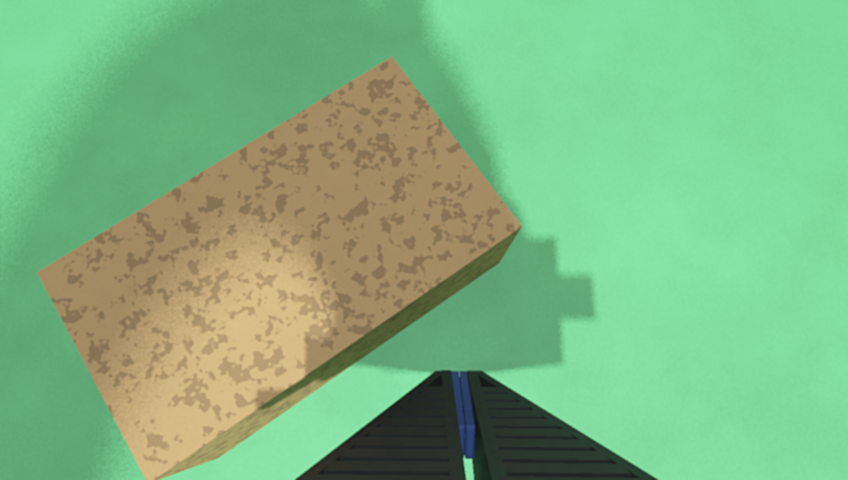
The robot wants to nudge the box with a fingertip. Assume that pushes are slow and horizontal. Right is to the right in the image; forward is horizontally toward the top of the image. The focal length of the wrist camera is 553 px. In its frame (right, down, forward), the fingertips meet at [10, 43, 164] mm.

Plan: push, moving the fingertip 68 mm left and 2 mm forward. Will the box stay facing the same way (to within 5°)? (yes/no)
no
